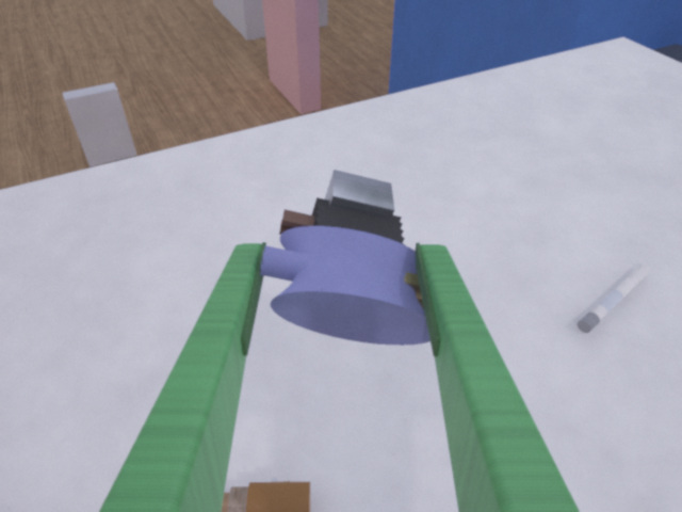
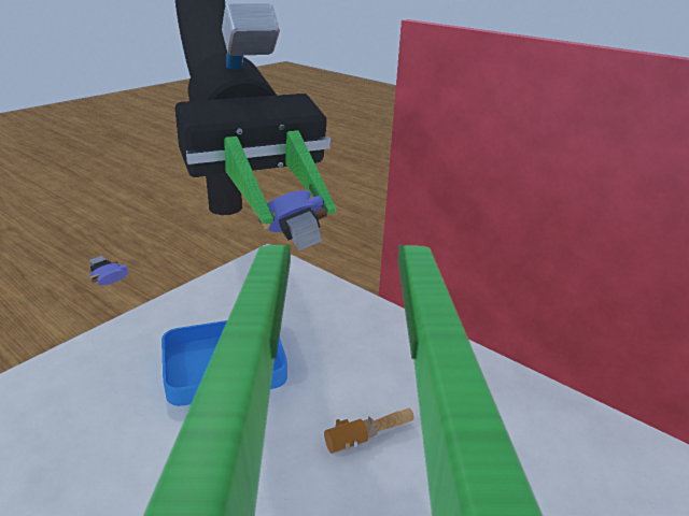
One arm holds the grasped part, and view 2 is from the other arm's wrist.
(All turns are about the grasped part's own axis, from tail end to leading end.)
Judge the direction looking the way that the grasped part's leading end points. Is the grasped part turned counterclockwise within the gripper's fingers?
No

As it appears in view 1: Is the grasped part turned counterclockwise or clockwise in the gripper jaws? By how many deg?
Clockwise, 15°

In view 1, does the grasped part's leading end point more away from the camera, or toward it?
Away
